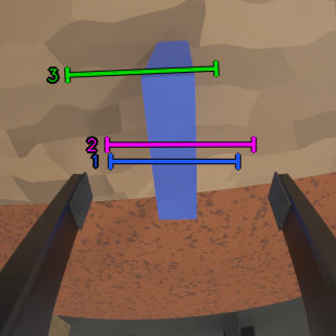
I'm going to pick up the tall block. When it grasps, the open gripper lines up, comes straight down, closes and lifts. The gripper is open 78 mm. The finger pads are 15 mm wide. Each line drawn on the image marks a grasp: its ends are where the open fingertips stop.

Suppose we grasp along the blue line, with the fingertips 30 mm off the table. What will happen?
It's held firmly, and lifts cleanly.
